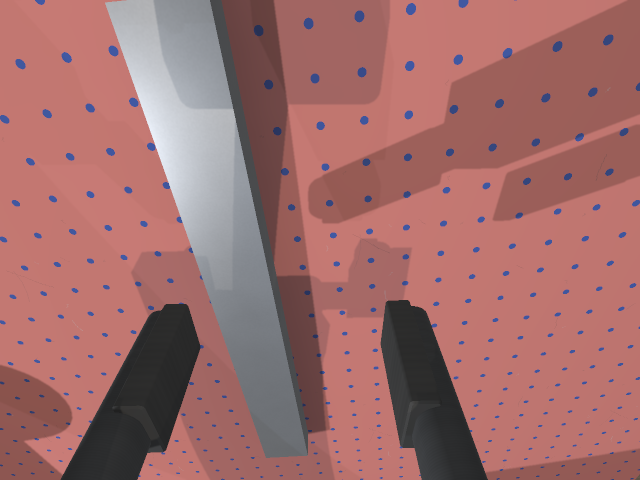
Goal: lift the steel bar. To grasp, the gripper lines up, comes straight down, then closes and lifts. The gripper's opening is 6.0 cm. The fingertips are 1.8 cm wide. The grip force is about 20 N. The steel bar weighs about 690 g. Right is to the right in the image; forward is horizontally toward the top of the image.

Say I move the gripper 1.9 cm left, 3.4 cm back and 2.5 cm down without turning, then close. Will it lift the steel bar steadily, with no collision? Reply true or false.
false

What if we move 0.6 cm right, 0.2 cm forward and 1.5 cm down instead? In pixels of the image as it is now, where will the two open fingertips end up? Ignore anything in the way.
(223, 290) and (393, 288)

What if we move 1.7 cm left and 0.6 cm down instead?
(147, 314) and (327, 311)

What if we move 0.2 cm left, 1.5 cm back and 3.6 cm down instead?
(221, 288) and (361, 285)

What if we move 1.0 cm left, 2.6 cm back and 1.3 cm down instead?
(191, 346) and (344, 344)

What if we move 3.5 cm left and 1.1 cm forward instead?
(71, 303) and (270, 299)

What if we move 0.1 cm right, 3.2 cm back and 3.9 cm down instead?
(235, 310) and (364, 308)
